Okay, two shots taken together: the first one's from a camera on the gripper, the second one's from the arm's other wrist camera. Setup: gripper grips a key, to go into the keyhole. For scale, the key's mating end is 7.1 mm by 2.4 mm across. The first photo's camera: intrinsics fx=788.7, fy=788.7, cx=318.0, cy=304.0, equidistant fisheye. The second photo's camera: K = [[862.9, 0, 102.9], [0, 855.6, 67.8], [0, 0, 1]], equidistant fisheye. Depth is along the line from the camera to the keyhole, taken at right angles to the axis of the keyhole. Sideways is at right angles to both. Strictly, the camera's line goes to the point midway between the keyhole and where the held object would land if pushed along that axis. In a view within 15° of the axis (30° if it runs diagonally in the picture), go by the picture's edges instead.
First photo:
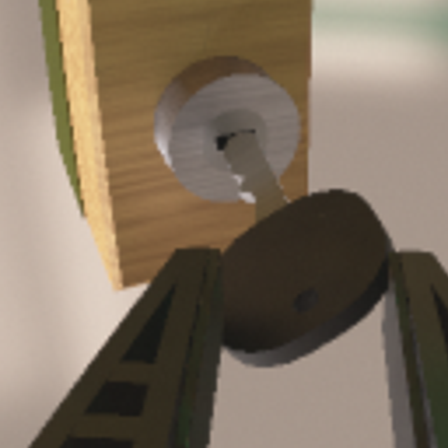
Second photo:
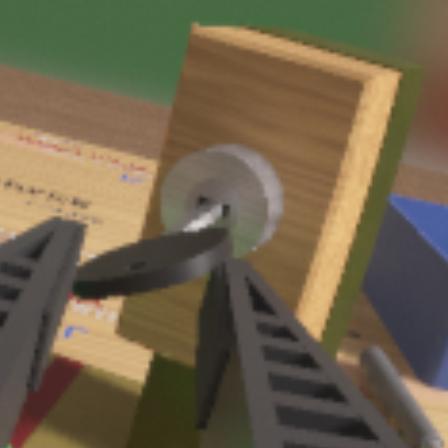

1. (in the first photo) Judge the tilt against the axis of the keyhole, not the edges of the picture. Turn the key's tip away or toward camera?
toward
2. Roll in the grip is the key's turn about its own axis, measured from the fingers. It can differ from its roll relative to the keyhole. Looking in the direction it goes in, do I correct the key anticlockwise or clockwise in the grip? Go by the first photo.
clockwise
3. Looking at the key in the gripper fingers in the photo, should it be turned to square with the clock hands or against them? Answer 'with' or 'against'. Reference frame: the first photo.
with
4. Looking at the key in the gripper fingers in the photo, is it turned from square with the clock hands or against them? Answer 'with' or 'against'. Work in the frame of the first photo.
against
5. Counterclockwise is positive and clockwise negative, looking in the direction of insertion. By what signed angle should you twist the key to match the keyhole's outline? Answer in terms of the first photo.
-30°
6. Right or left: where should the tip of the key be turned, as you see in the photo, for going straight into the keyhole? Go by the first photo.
left
